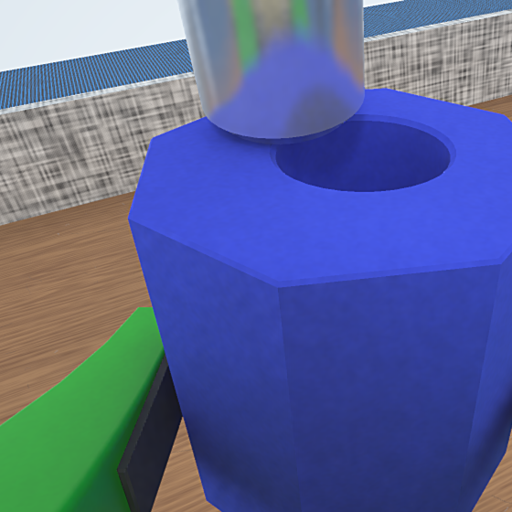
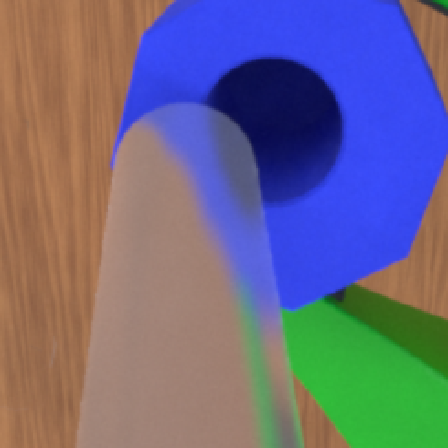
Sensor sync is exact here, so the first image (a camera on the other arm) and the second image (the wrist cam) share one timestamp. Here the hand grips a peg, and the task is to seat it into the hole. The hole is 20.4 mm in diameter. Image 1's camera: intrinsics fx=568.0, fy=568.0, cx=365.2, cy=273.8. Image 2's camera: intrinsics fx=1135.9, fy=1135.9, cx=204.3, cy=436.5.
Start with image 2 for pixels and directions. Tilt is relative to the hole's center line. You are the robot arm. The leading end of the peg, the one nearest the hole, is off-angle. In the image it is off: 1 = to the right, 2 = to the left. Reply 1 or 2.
2
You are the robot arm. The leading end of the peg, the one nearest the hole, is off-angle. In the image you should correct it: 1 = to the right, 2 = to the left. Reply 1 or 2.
1
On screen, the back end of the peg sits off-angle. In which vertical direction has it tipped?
Down
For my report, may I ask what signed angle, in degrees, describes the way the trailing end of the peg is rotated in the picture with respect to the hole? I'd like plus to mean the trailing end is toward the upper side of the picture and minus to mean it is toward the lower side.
-5°
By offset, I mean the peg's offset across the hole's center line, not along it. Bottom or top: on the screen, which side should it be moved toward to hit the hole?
top
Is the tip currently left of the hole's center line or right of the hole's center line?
Left
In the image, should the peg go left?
No
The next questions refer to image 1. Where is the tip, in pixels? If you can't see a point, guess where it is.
[285, 110]
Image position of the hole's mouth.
[363, 148]
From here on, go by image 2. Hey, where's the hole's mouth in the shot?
[270, 133]
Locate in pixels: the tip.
[184, 169]
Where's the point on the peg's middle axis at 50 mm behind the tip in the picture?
[187, 332]
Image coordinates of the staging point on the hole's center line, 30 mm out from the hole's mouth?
[256, 193]
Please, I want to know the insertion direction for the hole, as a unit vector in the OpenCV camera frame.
[0.10, -0.47, 0.88]
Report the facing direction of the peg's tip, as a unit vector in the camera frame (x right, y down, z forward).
[-0.02, -0.54, 0.84]
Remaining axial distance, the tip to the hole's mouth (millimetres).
1.3 mm
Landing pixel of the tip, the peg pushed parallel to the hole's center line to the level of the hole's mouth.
[185, 166]
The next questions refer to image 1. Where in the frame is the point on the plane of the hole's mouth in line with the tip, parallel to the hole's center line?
[286, 120]
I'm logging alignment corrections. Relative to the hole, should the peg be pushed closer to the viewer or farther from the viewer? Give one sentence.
It should be pushed closer to the viewer.
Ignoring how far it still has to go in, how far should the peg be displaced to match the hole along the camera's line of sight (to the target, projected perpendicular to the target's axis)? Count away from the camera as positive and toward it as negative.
-9.3 mm
